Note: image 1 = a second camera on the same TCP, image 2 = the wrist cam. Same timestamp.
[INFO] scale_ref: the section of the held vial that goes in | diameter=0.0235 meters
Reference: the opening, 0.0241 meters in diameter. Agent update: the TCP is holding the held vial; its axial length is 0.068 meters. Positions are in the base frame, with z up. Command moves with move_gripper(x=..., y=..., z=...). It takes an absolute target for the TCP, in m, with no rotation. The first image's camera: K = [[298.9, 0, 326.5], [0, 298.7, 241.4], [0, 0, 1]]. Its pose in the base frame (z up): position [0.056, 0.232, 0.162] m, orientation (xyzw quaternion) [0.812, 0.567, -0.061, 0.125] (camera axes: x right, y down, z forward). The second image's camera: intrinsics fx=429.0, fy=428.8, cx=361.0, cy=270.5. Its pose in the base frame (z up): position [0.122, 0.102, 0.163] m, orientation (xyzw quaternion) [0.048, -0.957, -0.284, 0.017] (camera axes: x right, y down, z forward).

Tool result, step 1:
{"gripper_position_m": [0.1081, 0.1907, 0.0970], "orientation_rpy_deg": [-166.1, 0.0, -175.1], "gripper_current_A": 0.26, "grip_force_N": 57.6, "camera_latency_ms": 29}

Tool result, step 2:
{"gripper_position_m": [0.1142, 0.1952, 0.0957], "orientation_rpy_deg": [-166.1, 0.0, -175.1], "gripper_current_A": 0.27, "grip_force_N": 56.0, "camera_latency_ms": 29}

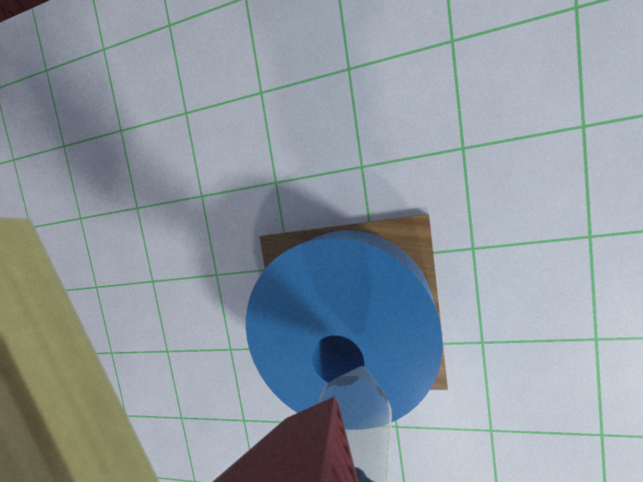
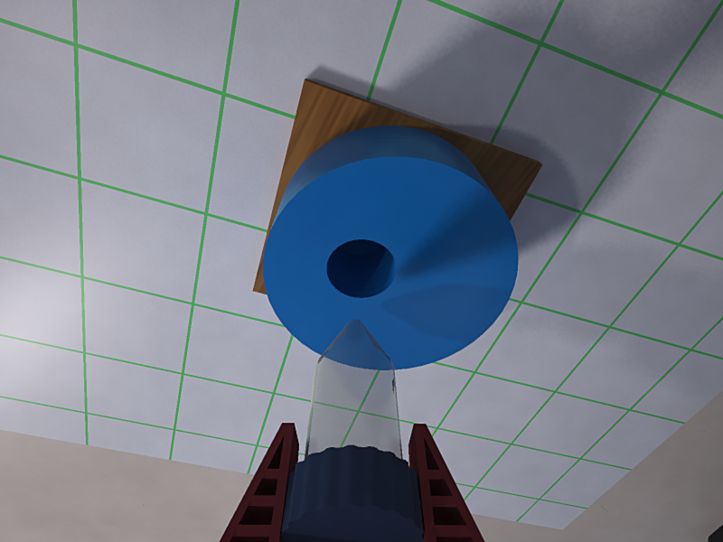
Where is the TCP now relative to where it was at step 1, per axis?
[0.0061, 0.0045, -0.0013]

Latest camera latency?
29 ms

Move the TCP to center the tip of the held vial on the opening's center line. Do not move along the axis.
move_gripper(x=0.1134, y=0.1816, z=0.0957)

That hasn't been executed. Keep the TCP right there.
move_gripper(x=0.1142, y=0.1952, z=0.0957)
